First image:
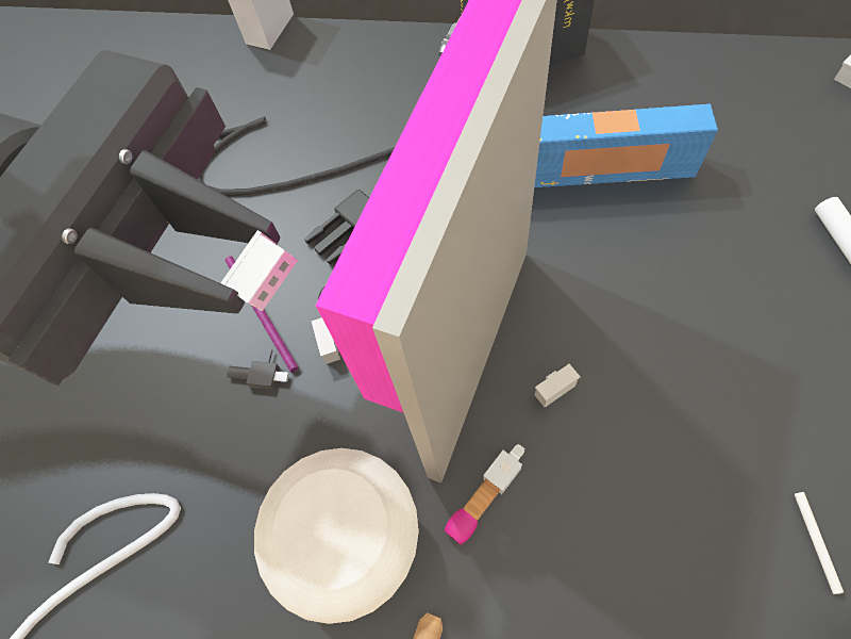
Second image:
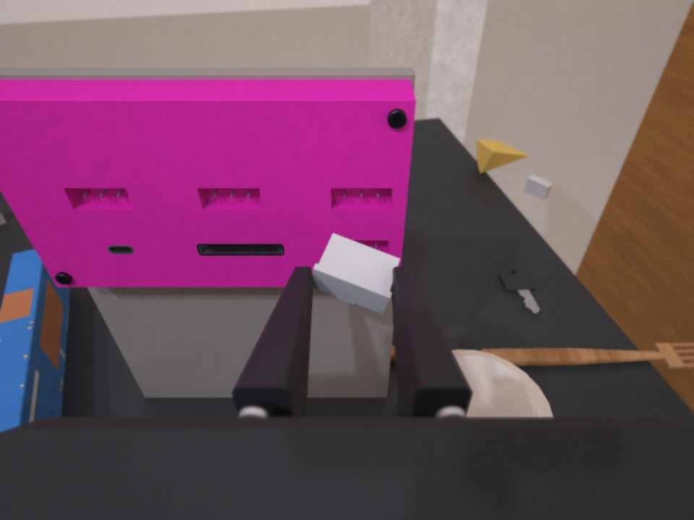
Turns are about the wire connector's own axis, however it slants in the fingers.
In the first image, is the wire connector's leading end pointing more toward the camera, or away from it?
toward
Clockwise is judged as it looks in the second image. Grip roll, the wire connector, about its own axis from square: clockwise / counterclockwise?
clockwise
